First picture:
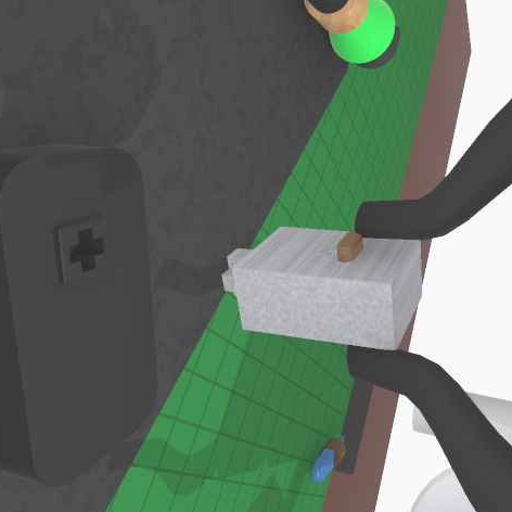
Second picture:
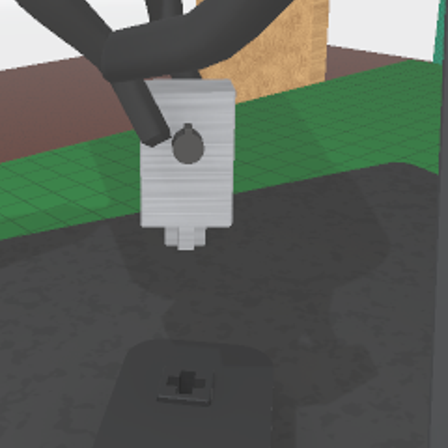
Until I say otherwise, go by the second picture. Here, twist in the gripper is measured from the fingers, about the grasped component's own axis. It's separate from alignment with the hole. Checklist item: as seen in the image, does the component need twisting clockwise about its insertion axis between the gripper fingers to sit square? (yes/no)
Yes

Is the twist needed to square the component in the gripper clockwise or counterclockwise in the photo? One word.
clockwise

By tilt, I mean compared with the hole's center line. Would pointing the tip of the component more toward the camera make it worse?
Yes

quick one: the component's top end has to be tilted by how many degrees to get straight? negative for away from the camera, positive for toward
+2°

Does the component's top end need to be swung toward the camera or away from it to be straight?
The top end needs to be swung toward the camera.

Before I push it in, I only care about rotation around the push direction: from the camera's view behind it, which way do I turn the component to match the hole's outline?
Clockwise

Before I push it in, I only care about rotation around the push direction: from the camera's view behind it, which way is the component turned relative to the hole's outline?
Counterclockwise

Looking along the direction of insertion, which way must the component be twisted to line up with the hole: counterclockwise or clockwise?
clockwise
